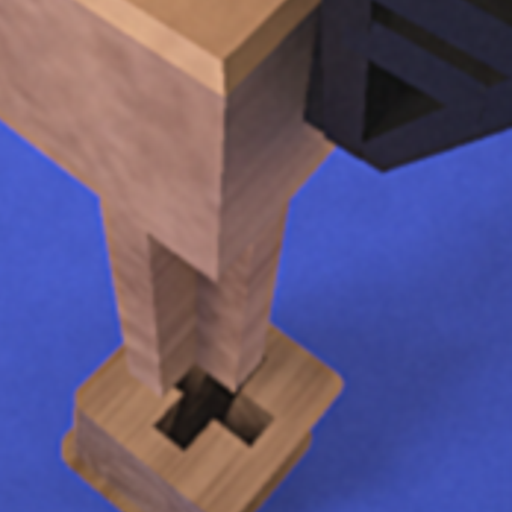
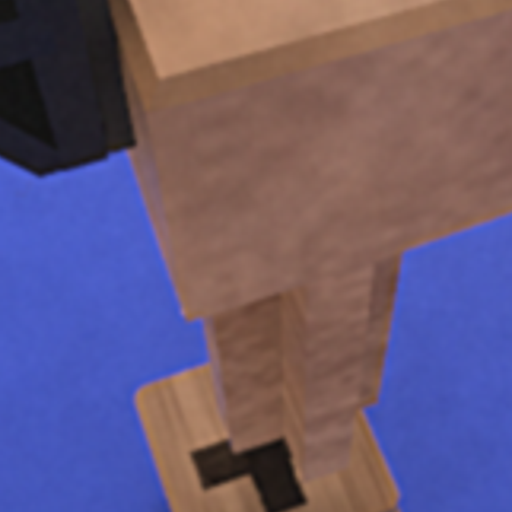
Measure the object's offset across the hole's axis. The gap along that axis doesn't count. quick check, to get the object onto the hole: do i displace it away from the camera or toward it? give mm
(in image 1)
toward the camera, 2.3 mm
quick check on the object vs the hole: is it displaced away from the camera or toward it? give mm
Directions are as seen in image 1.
away from the camera, 2.3 mm
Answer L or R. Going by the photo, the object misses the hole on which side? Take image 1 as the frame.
L
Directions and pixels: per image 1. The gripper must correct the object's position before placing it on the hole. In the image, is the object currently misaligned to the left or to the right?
To the left
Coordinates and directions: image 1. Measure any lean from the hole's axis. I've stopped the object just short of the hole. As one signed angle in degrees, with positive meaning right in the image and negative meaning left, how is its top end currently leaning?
-6°
